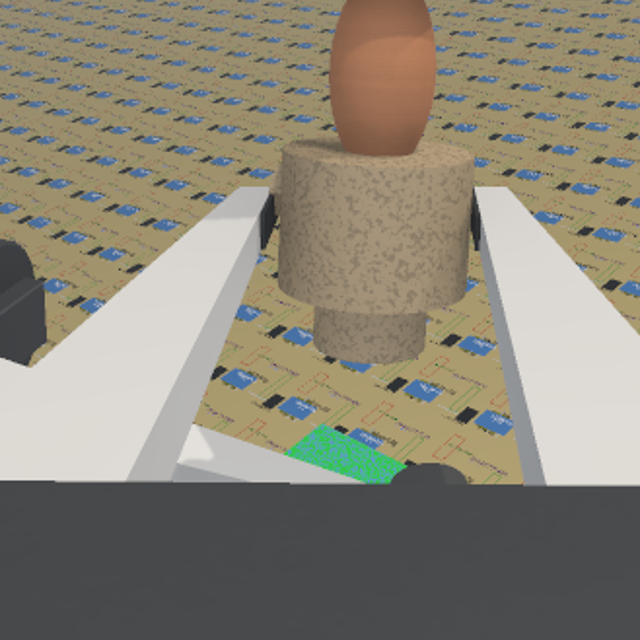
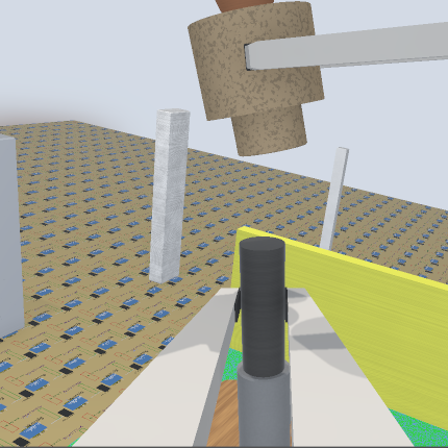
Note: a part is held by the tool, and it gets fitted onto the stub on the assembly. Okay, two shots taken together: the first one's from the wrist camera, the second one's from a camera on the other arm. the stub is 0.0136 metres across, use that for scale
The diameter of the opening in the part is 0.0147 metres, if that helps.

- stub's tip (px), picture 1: [428, 485]
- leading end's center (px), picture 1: [368, 344]
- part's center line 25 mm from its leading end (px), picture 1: [376, 196]
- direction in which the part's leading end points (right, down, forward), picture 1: [-0.05, 0.99, 0.16]
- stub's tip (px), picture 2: [262, 243]
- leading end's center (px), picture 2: [272, 149]
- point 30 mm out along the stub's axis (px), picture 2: [260, 139]
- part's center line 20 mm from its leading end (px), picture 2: [258, 69]
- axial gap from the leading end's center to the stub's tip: 28.5 mm
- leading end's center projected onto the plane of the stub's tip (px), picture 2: [273, 251]
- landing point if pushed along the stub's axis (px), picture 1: [379, 491]
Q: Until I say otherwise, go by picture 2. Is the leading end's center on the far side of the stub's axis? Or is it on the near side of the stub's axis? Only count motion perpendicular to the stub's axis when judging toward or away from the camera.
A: near side
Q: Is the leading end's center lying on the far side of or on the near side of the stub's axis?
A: near side
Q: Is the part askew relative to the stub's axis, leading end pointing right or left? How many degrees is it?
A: right, 10 deg
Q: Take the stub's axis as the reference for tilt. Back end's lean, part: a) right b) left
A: b
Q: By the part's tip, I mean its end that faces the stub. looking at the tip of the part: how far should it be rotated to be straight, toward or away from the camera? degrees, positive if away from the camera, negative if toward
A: +4°
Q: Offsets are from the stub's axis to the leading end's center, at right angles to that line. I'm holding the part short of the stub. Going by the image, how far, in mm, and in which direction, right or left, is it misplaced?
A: 3.2 mm, right
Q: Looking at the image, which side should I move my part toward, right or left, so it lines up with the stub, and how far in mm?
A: Left, 3.2 mm
